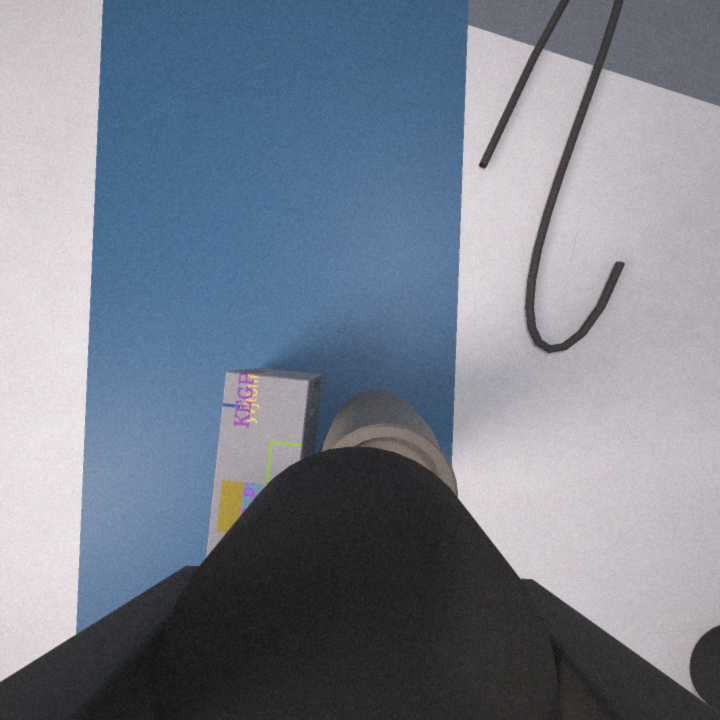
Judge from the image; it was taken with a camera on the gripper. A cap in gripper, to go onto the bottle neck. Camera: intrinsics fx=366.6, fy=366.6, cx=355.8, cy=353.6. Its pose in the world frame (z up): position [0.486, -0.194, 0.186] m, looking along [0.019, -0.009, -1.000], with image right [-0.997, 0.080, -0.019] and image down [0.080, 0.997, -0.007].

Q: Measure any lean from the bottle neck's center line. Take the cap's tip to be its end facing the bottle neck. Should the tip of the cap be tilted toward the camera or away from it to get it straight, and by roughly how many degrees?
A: Toward the camera, 2°
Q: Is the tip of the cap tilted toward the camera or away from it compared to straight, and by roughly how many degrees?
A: Away from the camera, 2°
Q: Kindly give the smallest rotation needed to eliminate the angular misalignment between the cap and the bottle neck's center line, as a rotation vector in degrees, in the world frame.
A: [-2, 1, 0]
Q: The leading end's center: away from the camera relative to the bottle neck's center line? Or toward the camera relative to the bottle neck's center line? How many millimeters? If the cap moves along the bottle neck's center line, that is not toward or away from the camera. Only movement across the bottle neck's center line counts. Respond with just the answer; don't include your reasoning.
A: 1.6 mm toward
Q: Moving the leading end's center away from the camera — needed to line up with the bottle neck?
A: Yes
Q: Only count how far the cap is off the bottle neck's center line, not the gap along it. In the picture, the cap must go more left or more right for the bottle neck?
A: More right
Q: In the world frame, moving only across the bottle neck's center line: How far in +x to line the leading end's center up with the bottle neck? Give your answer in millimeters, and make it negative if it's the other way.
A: -9.4
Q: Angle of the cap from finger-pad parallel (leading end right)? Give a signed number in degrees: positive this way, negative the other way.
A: -1
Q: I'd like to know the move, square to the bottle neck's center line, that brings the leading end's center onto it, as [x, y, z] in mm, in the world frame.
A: [-9.4, 1.7, 0.0]
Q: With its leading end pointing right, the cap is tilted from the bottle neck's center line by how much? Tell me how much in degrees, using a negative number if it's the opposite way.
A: -1
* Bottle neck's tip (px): (386, 495)
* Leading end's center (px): (356, 574)
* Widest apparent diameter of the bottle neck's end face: 139 px
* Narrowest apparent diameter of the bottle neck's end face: 136 px
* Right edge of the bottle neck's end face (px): (455, 491)
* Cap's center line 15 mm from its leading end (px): (356, 621)
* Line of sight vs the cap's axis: 28 degrees
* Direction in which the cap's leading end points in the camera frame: [0.01, 0.05, 1.00]
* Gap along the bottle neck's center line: 47.8 mm
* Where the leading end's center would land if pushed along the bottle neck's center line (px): (359, 492)
